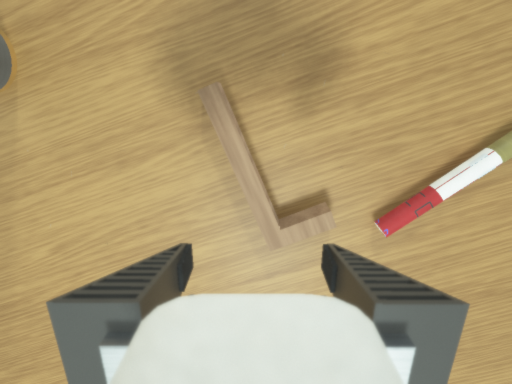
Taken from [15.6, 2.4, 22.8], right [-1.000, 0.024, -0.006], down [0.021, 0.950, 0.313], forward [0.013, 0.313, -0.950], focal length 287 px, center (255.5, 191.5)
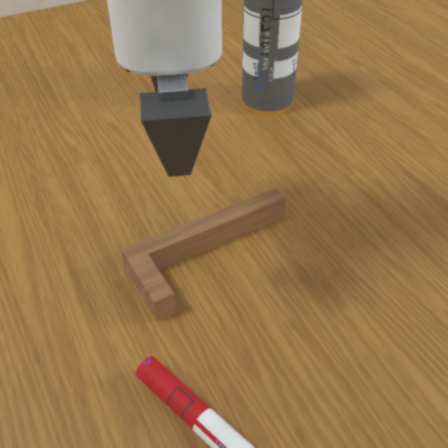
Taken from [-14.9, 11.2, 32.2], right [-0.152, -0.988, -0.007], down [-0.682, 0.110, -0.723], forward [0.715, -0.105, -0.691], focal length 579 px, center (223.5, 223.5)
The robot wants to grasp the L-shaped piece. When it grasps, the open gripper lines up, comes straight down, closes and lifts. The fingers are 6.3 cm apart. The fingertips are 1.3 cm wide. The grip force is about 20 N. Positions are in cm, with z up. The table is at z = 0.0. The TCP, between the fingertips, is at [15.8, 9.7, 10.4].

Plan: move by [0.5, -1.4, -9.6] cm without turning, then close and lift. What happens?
It's held firmly, and lifts cleanly.

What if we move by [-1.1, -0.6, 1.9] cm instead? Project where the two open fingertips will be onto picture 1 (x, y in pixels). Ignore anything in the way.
[208, 265] and [359, 265]

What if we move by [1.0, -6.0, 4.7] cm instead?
[97, 151] and [330, 152]

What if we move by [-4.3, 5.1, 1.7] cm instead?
[282, 364] and [412, 364]

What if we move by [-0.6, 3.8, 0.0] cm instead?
[210, 317] and [329, 318]

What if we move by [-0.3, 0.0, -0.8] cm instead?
[202, 246] and [325, 247]

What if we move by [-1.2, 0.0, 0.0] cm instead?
[217, 254] and [346, 255]

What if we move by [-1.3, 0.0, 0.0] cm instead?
[219, 253] and [348, 254]

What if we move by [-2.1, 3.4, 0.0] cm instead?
[238, 310] and [358, 311]
